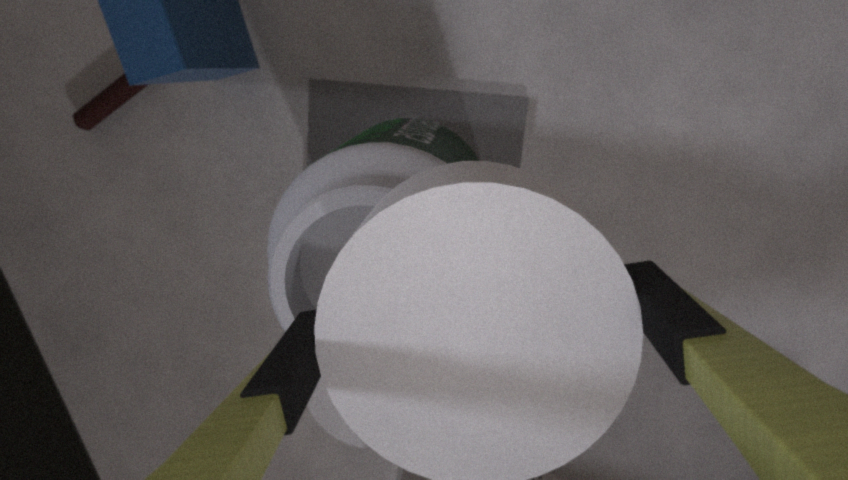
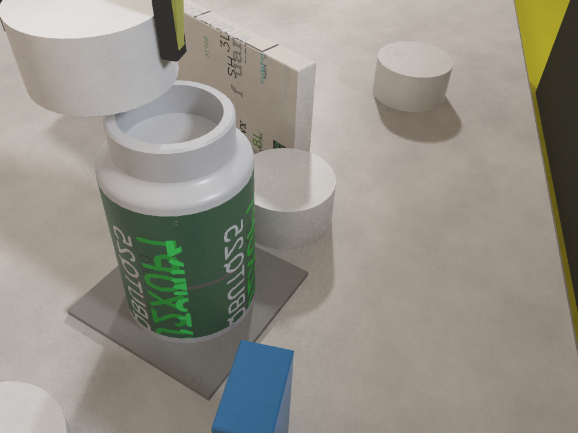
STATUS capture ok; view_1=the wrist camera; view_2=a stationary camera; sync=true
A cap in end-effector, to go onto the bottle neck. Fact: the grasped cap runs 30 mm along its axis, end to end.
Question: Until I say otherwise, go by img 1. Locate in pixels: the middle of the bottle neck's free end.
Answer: [368, 288]

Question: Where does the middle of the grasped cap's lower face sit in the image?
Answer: [473, 288]

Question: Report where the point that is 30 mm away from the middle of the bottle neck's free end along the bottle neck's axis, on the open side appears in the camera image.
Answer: [343, 341]

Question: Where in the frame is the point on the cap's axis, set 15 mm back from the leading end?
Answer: [474, 313]

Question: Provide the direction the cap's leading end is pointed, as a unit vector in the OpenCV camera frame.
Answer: [0.07, -0.25, 0.97]

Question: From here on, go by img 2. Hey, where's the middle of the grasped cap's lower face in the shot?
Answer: [104, 74]

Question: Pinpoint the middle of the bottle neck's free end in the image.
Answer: [169, 112]

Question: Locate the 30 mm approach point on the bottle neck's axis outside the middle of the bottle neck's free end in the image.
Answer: [160, 40]

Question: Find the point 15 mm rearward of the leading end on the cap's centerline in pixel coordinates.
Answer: [95, 38]

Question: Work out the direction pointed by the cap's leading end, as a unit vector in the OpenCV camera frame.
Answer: [-0.01, 0.71, 0.70]

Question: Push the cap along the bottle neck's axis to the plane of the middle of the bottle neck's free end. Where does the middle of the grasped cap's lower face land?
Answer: [109, 100]

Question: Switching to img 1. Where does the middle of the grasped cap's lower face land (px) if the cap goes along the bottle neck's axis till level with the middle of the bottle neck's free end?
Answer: [473, 271]

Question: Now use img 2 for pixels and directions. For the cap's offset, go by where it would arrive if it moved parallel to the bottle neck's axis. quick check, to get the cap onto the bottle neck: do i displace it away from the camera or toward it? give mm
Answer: toward the camera, 13.8 mm

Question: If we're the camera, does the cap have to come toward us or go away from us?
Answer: toward us
